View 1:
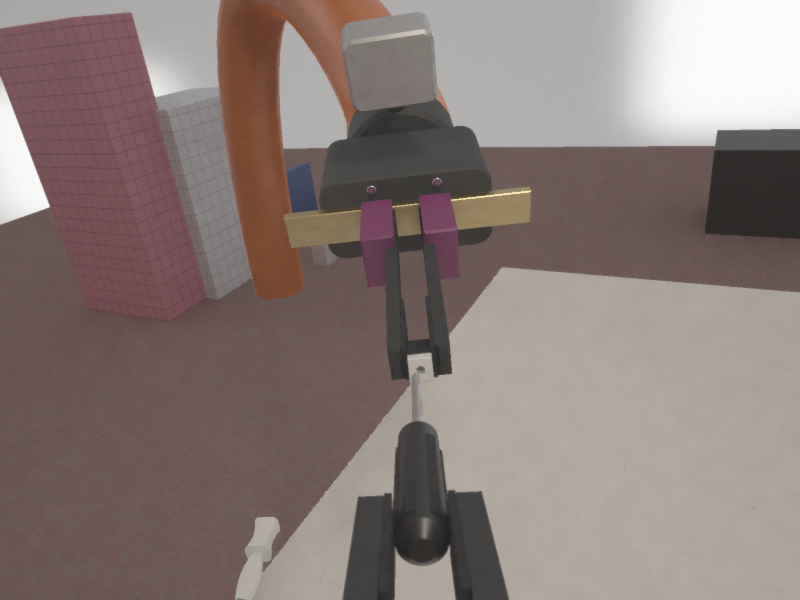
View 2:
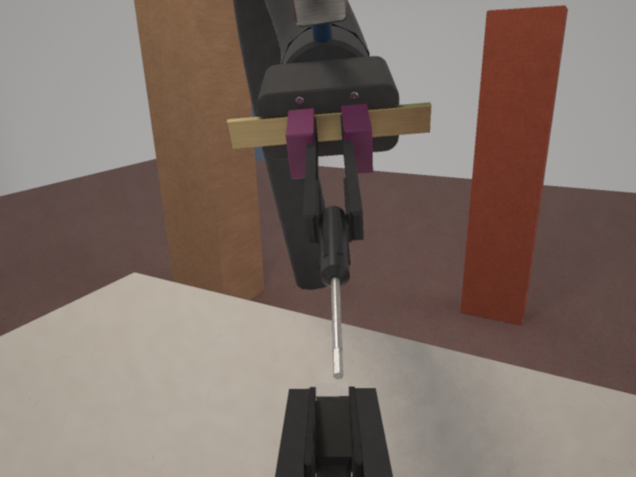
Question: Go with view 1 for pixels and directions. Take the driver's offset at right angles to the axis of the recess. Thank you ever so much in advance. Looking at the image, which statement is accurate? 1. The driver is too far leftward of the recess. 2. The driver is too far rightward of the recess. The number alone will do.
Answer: 1
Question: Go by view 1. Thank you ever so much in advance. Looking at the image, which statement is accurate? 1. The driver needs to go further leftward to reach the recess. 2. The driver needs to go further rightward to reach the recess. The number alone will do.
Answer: 2
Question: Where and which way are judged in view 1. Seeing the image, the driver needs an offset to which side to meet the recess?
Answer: The right
